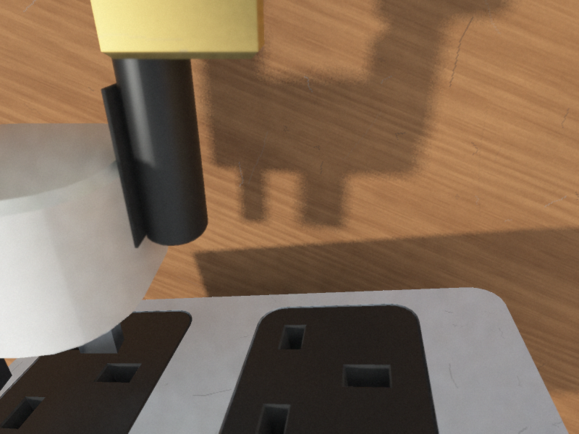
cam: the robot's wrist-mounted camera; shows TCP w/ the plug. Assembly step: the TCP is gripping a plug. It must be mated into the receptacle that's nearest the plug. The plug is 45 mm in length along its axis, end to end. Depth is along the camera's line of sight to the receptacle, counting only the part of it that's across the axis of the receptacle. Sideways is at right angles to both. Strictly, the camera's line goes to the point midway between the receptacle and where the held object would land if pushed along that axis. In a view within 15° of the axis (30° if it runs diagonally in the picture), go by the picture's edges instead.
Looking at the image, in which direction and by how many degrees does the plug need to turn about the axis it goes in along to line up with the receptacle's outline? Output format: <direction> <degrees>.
clockwise 10
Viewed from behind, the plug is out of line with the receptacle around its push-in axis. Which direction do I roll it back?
Clockwise
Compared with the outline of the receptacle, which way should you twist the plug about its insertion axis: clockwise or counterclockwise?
Twist it clockwise.
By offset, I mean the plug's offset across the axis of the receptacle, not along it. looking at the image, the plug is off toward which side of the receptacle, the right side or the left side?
the left side
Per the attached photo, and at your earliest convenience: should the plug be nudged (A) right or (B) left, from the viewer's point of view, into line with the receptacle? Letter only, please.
A
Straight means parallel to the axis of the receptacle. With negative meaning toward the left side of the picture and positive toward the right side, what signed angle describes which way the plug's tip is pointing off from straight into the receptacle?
-6°
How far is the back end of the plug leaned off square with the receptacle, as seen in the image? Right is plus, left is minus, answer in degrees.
6°
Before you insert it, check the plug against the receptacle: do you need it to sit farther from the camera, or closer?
Farther
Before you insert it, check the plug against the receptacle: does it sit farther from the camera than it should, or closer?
Closer
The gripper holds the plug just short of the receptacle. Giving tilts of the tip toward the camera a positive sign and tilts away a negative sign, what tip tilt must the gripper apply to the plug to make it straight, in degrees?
+8°
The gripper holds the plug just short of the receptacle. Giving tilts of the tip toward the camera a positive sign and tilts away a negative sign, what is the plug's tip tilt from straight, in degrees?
-8°
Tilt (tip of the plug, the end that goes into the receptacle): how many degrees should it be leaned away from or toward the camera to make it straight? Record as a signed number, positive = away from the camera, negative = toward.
-8°
